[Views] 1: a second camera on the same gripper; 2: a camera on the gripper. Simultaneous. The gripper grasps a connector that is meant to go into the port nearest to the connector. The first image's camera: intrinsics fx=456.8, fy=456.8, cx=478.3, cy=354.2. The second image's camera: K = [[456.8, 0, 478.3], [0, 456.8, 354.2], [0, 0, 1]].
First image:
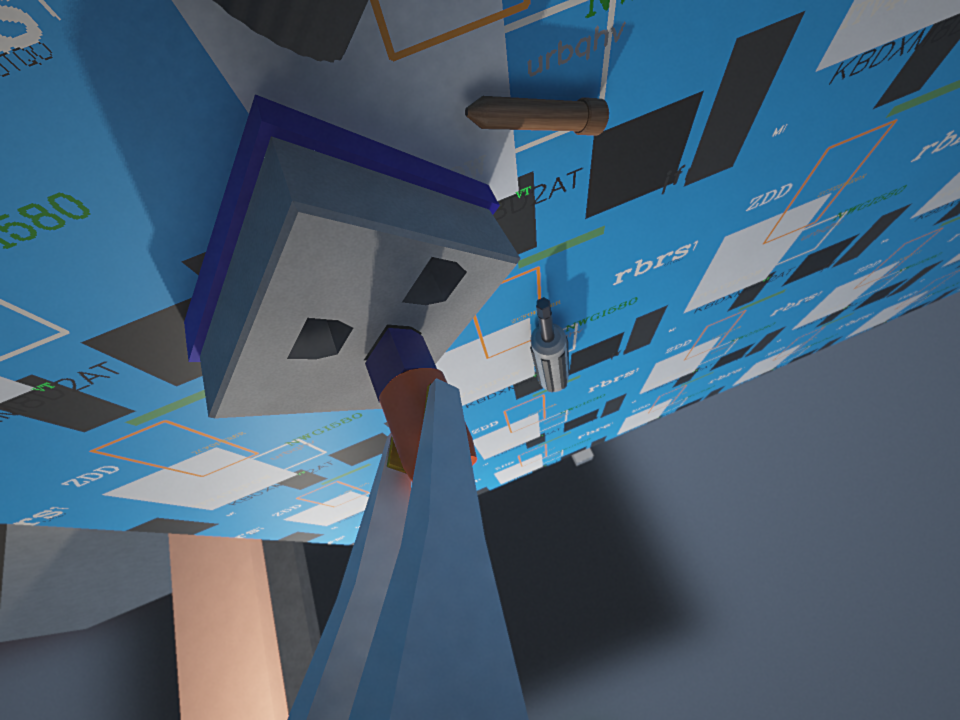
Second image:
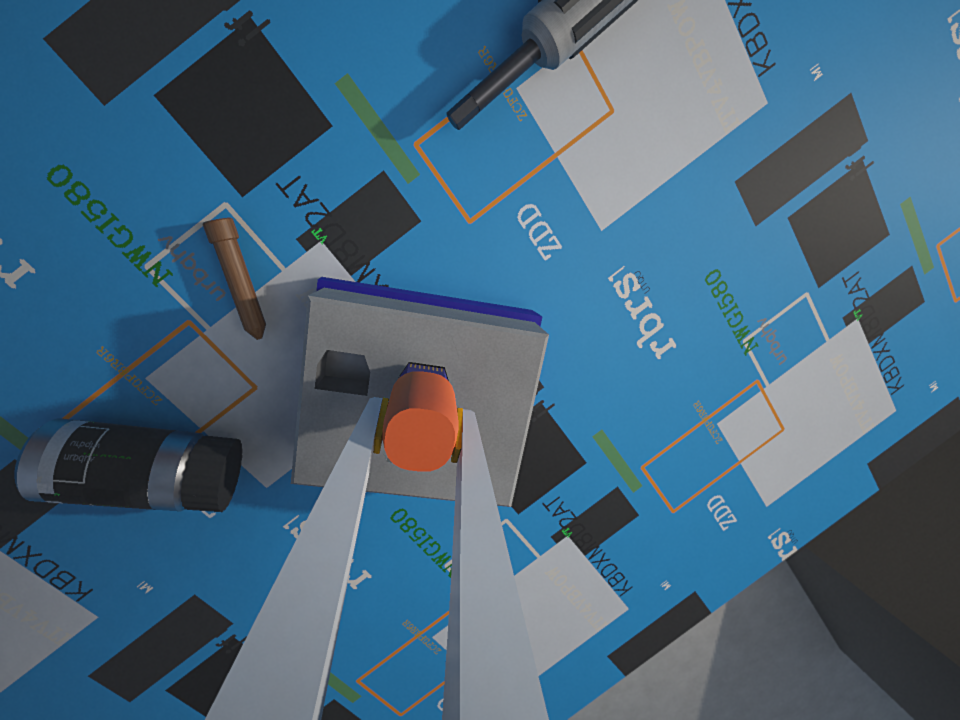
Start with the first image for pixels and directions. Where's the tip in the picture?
(395, 346)
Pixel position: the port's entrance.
(394, 344)
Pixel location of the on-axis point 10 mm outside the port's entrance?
(404, 369)
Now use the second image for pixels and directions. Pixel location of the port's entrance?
(423, 383)
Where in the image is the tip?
(423, 385)
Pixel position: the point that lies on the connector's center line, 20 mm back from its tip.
(422, 406)
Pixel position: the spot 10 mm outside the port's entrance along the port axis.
(423, 393)
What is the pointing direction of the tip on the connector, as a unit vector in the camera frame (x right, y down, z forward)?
[-0.10, -0.25, 0.96]
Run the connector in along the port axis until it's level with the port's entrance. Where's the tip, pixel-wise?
(423, 384)
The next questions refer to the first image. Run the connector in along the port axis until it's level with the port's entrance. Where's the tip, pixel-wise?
(394, 343)
